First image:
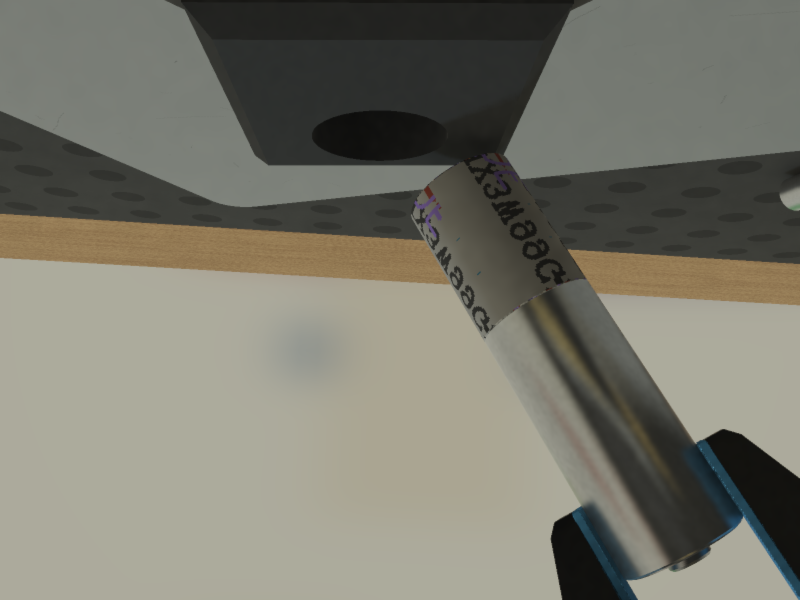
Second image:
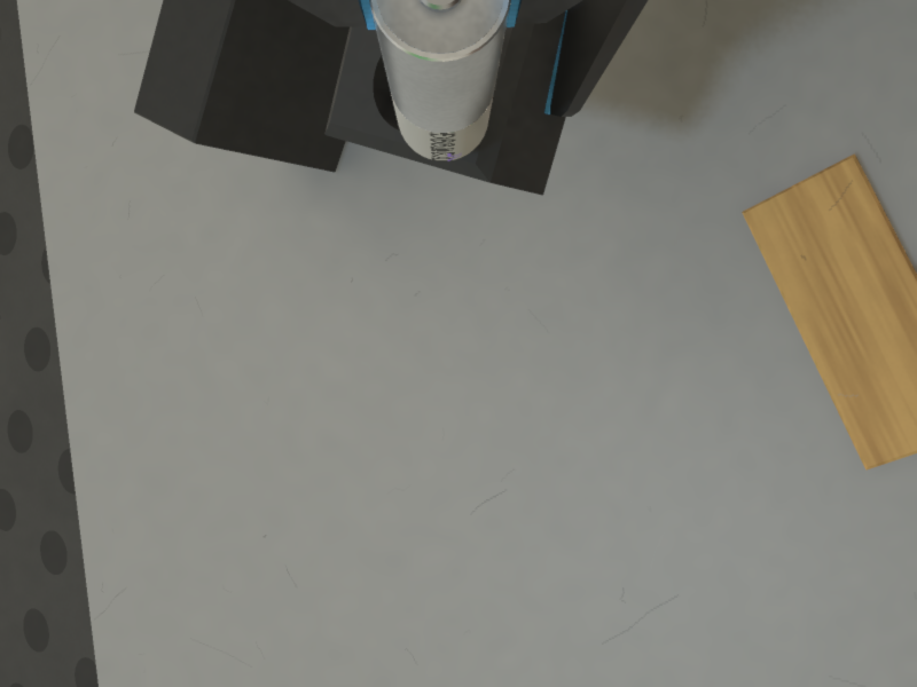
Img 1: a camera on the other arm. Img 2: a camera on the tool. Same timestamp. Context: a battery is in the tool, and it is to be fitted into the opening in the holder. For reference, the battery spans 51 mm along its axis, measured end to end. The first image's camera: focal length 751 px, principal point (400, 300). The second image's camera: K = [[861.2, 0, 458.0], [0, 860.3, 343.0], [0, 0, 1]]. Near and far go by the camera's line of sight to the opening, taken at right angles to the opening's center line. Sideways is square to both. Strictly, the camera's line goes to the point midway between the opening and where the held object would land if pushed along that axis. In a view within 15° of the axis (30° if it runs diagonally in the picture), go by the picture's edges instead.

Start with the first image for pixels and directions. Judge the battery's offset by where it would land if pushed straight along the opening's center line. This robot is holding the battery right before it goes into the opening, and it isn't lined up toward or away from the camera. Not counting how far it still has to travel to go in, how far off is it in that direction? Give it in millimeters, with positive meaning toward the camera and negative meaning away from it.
-5.1 mm
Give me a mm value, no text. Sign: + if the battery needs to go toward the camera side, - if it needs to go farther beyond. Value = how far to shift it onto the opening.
5.1
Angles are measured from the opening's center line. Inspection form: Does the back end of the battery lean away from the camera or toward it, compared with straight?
The back end leans 11° toward the camera.
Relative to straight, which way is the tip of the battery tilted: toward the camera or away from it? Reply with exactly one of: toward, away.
away
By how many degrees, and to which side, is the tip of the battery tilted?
27° to the left
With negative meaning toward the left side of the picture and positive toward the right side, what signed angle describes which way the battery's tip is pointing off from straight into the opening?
-27°
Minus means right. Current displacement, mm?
-9.8 mm
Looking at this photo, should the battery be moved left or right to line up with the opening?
It should be moved left.
